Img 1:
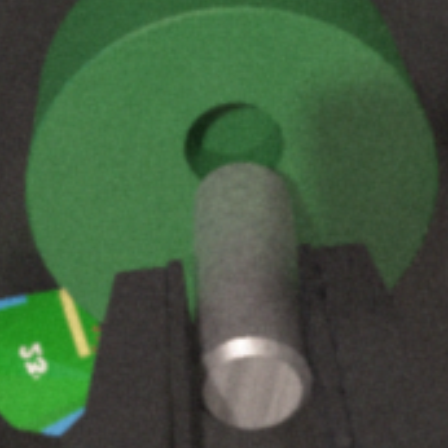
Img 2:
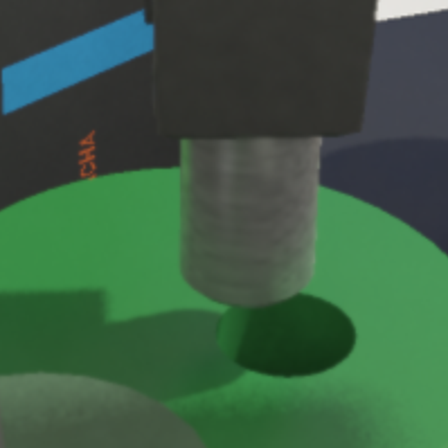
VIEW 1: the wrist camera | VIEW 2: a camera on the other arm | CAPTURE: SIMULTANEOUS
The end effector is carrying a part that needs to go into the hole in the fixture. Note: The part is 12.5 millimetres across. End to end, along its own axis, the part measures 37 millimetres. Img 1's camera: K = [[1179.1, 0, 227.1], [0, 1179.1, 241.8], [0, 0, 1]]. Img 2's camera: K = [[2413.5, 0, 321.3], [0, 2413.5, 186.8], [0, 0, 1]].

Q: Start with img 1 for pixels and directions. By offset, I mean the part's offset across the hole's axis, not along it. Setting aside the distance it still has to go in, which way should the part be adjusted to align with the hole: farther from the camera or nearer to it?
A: Nearer

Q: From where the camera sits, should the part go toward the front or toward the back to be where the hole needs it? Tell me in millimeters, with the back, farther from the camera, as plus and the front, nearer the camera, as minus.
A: -3.9 mm

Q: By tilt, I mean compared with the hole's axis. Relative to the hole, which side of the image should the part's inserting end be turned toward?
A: Left
